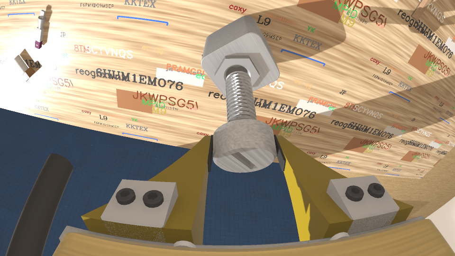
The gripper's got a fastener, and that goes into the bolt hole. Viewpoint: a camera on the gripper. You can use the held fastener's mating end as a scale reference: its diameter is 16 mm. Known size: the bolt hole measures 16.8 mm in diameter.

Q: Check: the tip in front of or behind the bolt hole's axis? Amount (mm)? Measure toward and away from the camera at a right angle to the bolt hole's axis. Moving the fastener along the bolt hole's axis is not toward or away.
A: in front, 11.6 mm

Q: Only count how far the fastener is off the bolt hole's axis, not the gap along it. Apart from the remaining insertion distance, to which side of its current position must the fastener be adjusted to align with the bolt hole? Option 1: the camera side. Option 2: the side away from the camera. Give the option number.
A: 2

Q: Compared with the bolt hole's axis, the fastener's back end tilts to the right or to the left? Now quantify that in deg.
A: right, 1°

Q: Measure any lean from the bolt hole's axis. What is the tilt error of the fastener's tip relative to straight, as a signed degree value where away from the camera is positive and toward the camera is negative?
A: -12°

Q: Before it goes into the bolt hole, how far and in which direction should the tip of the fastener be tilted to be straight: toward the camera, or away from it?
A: 12° away from the camera

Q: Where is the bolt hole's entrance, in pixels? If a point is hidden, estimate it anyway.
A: (237, 76)

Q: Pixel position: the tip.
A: (238, 79)

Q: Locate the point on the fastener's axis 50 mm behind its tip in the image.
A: (244, 152)

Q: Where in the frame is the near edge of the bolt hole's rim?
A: (236, 66)

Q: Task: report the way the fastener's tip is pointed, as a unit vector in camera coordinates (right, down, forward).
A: [-0.03, -0.83, 0.56]

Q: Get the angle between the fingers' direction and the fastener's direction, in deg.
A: 31°

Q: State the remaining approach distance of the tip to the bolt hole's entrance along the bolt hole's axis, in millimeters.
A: 23.7 mm

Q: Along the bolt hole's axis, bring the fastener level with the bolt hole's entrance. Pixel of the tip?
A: (236, 62)
